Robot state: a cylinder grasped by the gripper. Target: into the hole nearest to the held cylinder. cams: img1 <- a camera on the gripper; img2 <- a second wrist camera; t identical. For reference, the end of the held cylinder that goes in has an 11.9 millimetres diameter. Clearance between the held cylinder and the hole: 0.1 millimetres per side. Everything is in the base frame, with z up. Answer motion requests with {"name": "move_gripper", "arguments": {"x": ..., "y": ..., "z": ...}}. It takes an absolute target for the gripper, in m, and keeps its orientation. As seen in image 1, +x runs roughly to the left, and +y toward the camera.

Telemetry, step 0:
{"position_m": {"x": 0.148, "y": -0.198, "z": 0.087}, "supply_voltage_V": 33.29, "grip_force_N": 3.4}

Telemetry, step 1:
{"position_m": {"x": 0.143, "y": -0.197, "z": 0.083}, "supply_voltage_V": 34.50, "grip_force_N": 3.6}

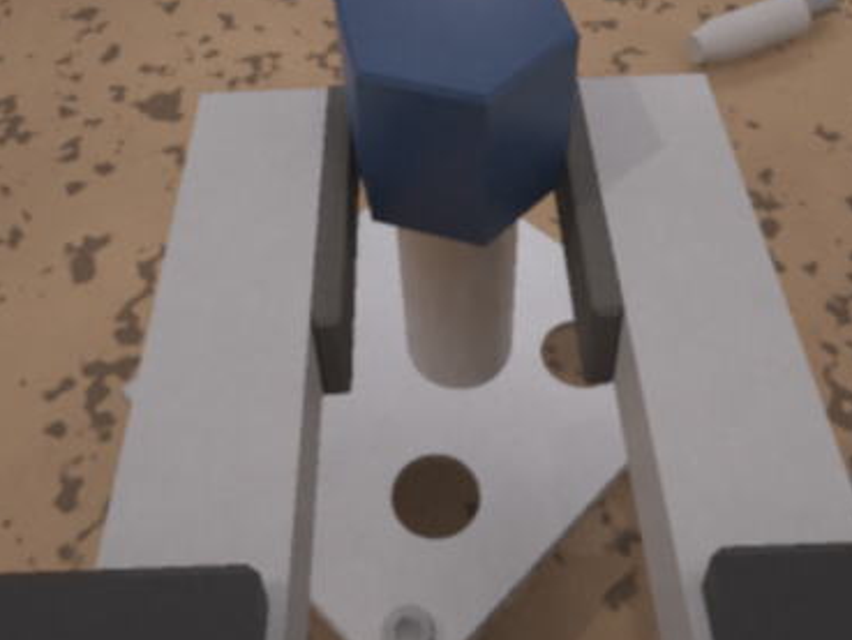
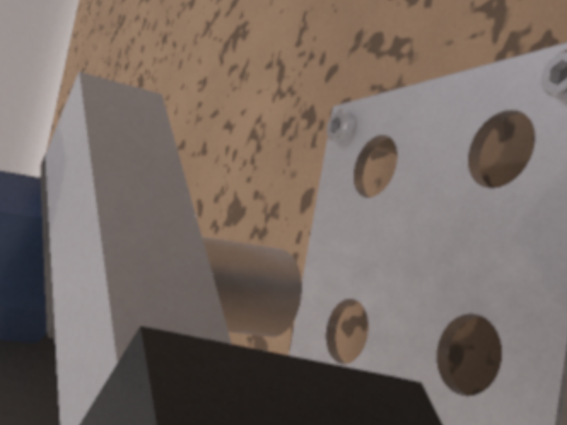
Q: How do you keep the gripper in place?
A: {"name": "move_gripper", "arguments": {"x": 0.143, "y": -0.197, "z": 0.083}}
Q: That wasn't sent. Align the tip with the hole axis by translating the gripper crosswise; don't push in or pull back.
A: {"name": "move_gripper", "arguments": {"x": 0.147, "y": -0.197, "z": 0.083}}
